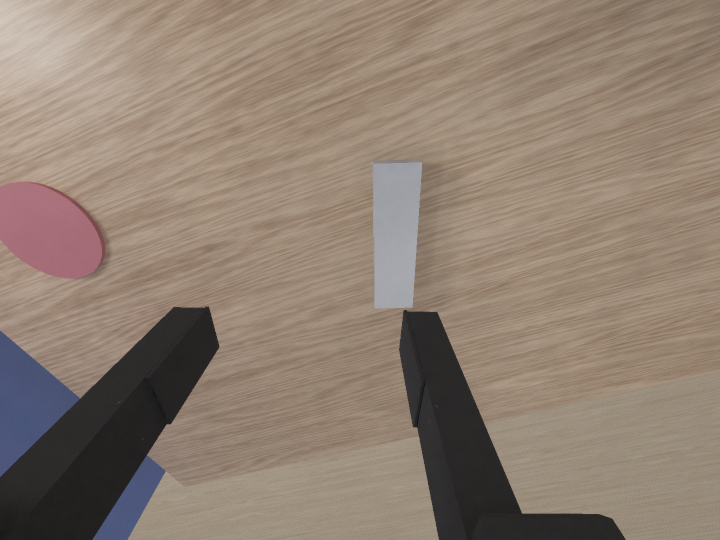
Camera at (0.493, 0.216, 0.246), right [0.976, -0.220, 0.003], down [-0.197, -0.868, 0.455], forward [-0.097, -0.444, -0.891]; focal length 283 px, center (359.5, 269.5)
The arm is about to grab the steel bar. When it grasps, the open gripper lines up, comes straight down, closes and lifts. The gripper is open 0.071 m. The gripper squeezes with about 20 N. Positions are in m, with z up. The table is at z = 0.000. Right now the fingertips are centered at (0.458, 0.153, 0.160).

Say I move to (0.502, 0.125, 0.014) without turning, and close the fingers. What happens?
It's held firmly, and lifts cleanly.

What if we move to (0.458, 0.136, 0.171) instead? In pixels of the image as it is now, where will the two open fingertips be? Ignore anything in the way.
(221, 381) and (412, 384)

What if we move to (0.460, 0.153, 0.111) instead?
(259, 268) and (392, 271)
